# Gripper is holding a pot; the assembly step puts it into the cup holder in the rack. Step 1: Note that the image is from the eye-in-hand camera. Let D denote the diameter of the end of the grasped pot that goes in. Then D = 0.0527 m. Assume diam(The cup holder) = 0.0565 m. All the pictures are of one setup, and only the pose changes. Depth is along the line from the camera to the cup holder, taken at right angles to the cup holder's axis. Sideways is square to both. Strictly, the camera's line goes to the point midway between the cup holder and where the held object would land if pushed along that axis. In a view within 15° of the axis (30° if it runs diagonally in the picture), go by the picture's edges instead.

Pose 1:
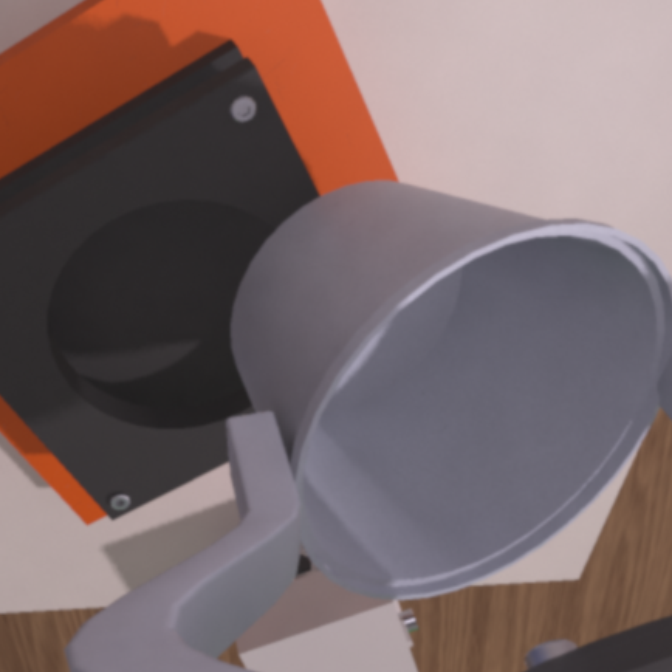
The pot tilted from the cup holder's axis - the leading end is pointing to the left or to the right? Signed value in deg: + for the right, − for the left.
-12
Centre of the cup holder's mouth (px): (182, 324)
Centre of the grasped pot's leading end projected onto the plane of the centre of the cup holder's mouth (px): (338, 285)

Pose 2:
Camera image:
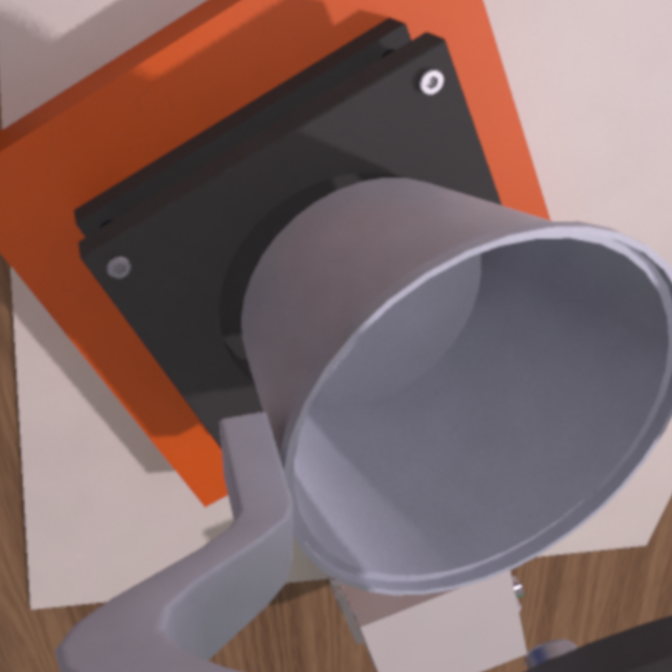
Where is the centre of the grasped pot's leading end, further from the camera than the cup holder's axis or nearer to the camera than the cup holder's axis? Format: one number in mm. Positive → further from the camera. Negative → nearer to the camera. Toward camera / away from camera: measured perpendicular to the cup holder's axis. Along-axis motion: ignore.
-3.6
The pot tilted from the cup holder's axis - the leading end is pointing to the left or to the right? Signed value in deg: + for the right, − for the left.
-4
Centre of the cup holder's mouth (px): (346, 297)
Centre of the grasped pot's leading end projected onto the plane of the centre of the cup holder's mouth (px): (347, 279)

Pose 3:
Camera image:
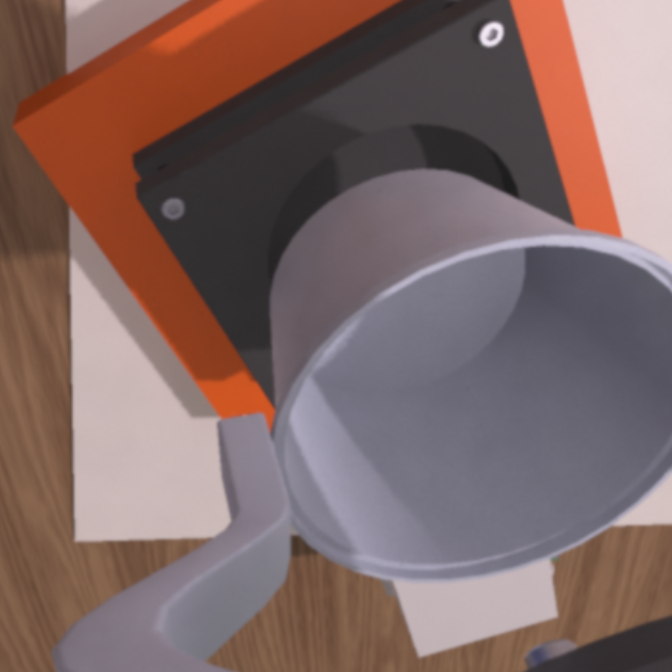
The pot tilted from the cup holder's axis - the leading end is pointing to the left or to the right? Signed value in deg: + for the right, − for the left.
0
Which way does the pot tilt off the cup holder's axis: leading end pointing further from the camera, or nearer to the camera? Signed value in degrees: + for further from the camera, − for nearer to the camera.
0
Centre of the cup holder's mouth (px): (394, 248)
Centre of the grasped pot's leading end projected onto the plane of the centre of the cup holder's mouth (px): (373, 253)

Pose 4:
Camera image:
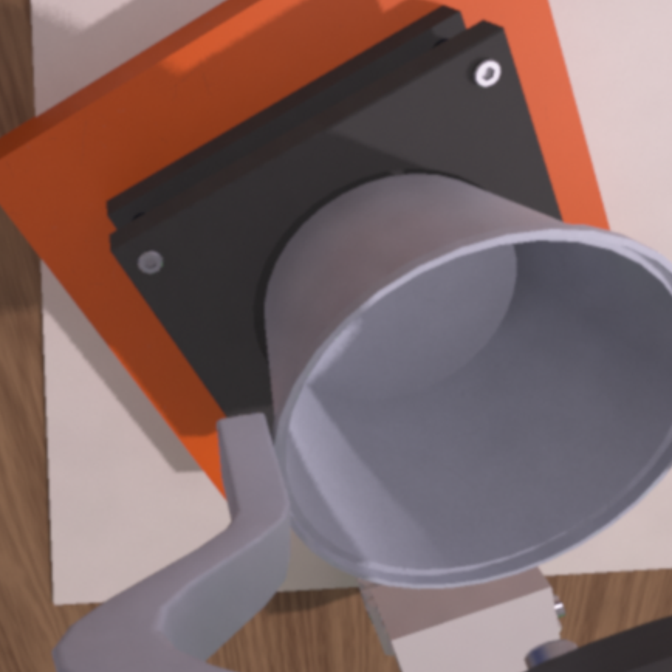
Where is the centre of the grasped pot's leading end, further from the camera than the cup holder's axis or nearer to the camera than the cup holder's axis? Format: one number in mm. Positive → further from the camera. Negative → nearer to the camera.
-1.2
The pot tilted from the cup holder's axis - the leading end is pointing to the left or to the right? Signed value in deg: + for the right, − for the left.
0
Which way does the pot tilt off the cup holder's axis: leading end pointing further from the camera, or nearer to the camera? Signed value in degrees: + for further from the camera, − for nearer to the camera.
0
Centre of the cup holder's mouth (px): (388, 299)
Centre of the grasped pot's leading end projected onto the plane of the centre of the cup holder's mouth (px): (389, 292)

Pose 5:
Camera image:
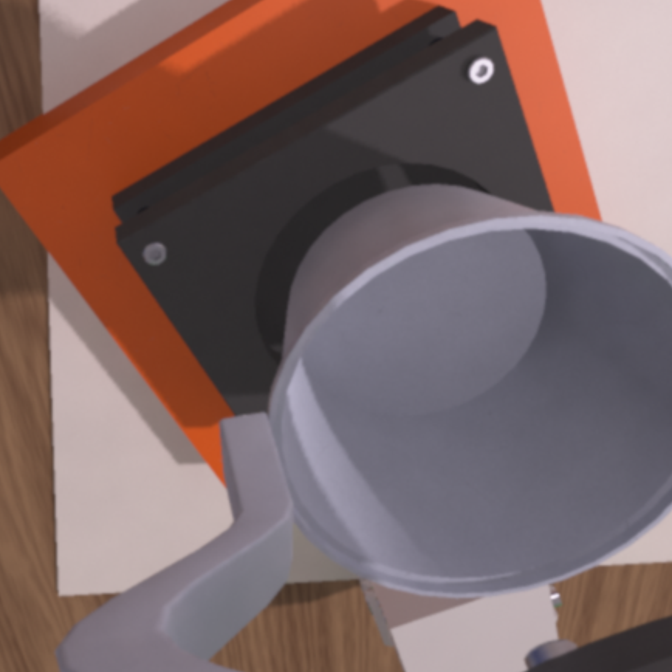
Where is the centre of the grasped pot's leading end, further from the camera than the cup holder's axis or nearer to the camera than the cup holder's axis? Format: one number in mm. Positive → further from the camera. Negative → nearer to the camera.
3.1
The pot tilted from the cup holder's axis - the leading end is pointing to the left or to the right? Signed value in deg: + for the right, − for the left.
3
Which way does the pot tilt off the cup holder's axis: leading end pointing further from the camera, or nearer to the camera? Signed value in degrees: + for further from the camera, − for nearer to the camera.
8
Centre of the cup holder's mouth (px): (385, 290)
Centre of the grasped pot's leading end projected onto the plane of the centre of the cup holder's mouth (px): (403, 292)

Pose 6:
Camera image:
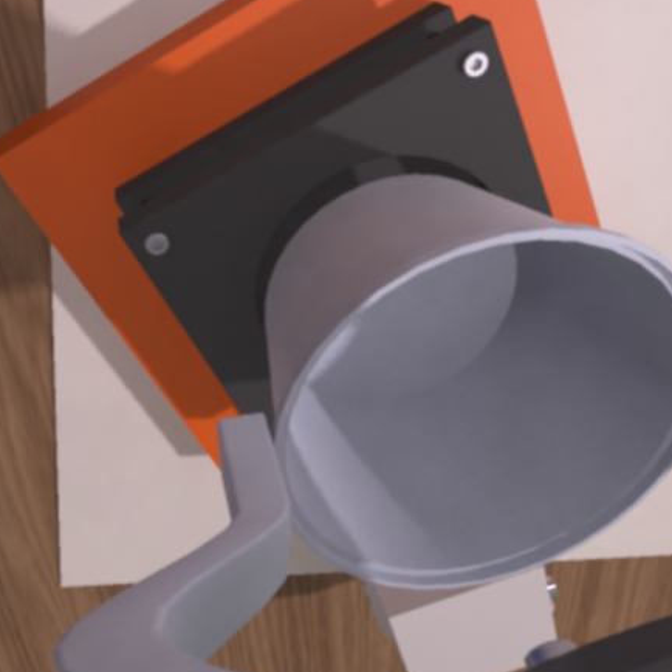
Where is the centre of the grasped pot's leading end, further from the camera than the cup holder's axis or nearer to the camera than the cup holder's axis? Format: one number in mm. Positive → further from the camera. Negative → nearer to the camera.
-2.5
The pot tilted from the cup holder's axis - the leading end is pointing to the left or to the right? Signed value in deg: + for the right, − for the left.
0
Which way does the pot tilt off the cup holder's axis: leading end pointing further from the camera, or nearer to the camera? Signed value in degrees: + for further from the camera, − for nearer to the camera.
0
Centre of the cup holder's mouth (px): (383, 281)
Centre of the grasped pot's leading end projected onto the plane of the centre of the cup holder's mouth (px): (375, 274)

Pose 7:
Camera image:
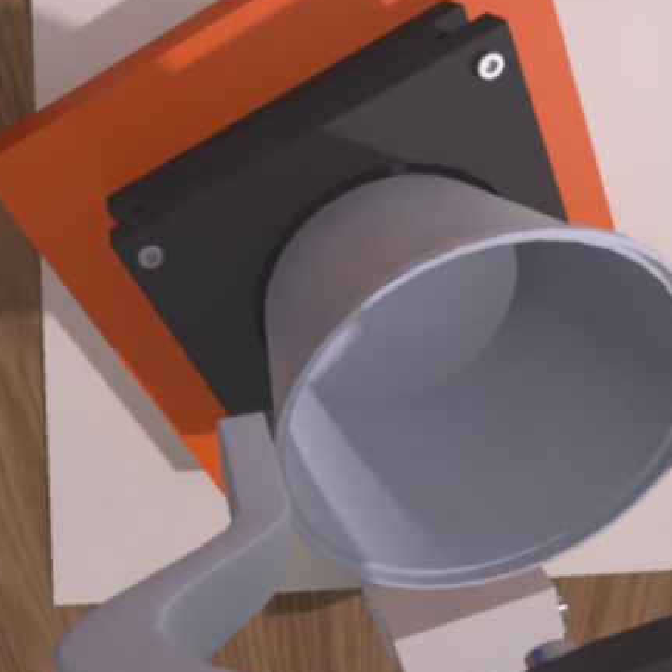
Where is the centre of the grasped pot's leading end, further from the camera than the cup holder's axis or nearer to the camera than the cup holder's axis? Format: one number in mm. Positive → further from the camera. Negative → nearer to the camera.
0.0
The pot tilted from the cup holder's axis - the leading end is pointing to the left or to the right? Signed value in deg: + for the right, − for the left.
0
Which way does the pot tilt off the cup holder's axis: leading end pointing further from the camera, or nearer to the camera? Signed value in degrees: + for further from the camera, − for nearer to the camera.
0
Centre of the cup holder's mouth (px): (390, 295)
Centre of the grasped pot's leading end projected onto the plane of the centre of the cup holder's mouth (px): (390, 295)

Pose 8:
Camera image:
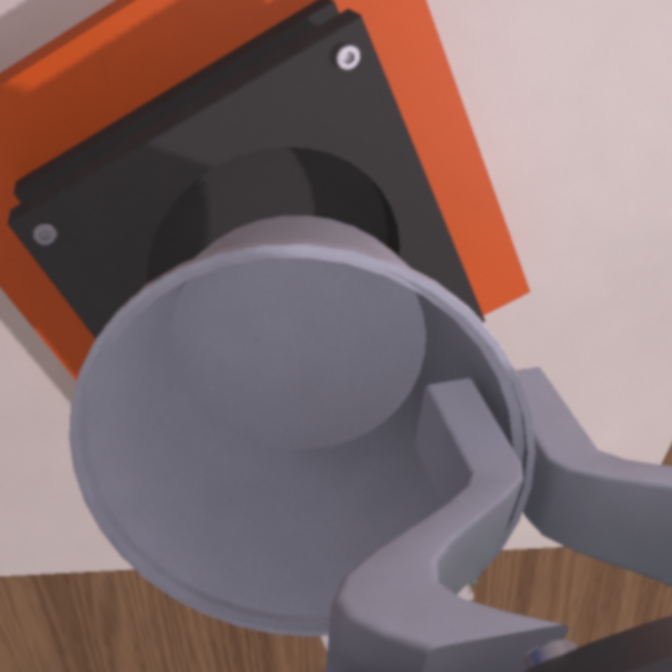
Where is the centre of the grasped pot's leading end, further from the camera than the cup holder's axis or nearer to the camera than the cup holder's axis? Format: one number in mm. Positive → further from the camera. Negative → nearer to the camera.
6.1
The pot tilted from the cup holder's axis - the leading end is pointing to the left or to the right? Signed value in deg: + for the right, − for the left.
11
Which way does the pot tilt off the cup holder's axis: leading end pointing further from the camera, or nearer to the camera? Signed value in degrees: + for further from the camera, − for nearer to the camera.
14
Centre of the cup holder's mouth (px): (274, 271)
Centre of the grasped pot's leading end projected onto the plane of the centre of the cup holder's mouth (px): (274, 297)
